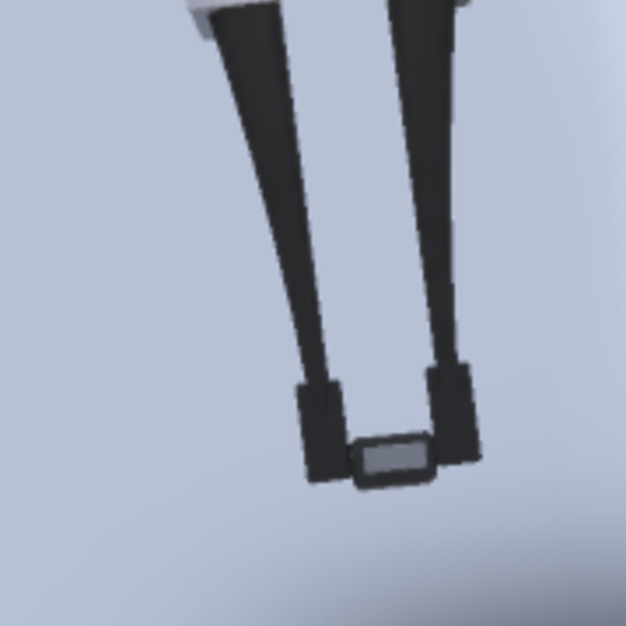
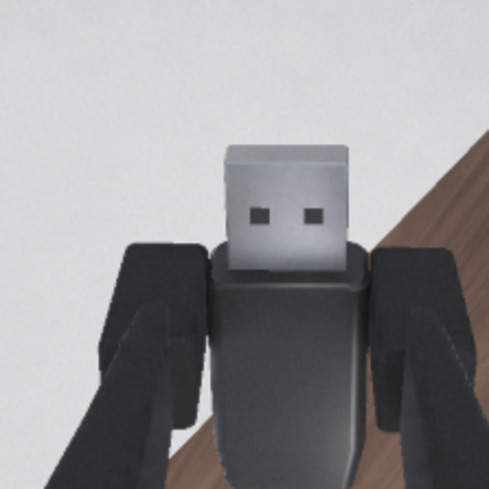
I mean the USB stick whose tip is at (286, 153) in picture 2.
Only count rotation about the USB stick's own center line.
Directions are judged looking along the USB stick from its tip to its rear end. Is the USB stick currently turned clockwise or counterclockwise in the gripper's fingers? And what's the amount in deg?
1.5° clockwise

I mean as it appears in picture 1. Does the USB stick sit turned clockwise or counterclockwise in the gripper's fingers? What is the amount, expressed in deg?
1.5° clockwise

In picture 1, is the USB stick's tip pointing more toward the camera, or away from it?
toward
